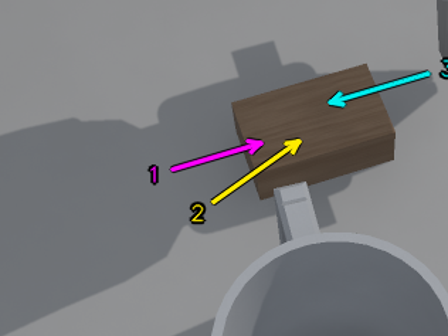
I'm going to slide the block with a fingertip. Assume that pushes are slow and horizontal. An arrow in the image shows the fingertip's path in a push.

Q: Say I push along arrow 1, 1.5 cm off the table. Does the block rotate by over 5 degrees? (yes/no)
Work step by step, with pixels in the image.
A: The push goes from [172, 169] to [260, 143].
In the image, it goes mostly right.
The center of mass is at [313, 131].
The push's line passes through the center of mass.
Pushing right, through the center of mass, slides it with almost no turn.
Answer: no
